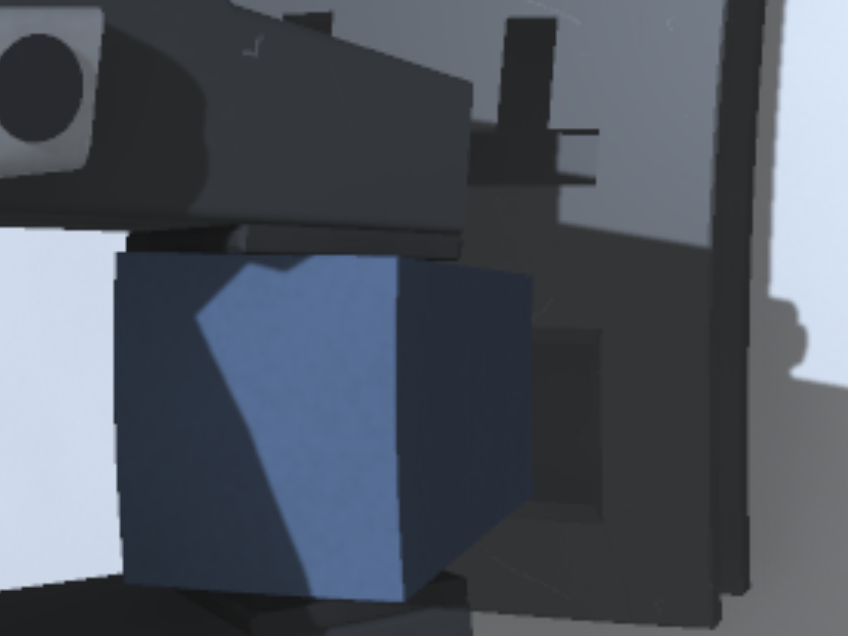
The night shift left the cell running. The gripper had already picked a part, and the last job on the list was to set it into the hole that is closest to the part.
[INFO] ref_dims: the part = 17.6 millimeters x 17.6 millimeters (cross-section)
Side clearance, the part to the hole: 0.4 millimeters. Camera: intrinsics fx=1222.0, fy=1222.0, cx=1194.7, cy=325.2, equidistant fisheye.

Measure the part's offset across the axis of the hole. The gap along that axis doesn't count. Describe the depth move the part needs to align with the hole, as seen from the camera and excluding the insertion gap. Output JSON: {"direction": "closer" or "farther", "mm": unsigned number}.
{"direction": "farther", "mm": 11}
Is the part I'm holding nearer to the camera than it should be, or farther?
It's nearer than it should be.
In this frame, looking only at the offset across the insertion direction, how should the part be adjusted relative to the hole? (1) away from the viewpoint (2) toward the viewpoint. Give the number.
1
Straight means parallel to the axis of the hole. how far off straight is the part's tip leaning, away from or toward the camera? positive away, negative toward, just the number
+11°
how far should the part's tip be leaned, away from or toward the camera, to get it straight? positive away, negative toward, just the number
-11°
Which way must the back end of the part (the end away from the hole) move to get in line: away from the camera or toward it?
Away from the camera
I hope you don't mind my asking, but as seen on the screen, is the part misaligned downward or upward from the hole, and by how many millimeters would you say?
Upward, 5 mm
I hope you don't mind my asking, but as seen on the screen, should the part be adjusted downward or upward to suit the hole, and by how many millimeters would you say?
Downward, 5 mm
